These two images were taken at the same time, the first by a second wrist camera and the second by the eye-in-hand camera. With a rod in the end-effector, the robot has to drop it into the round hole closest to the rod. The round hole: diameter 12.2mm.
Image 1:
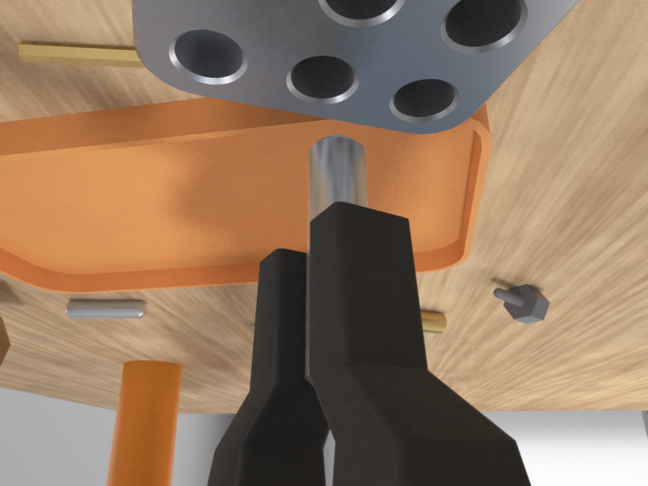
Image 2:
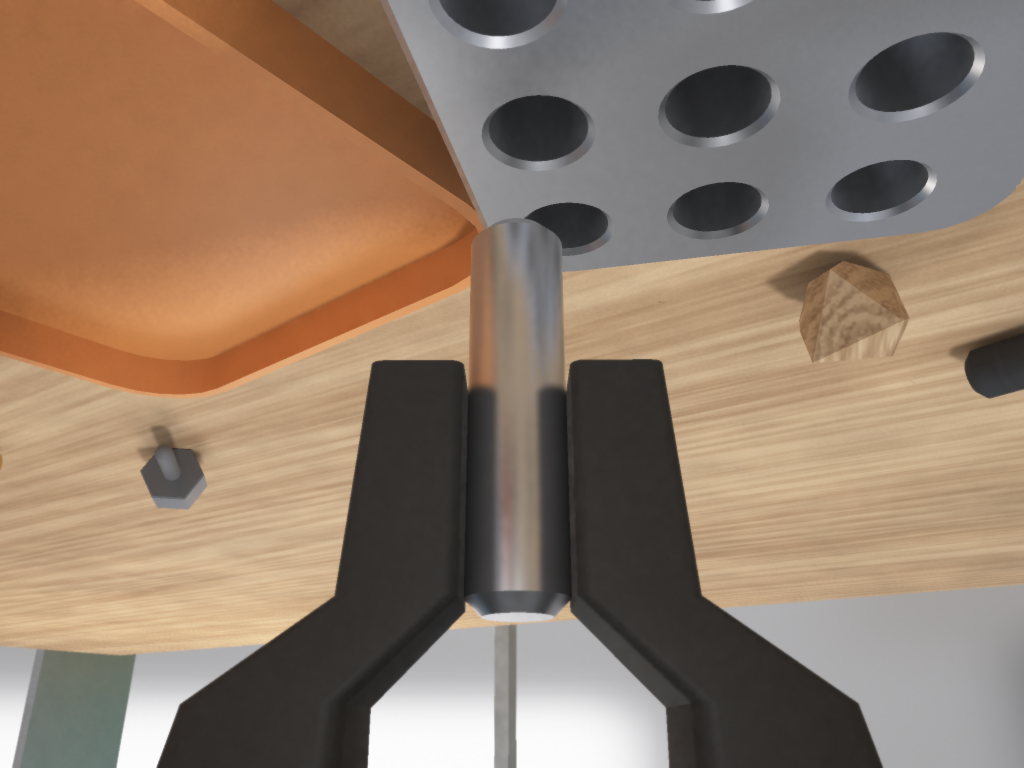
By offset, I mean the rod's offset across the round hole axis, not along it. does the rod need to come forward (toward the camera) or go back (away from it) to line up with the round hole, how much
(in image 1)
forward, 5 mm
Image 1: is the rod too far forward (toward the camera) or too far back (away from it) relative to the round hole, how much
too far back, 5 mm
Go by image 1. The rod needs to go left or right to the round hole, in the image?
Left
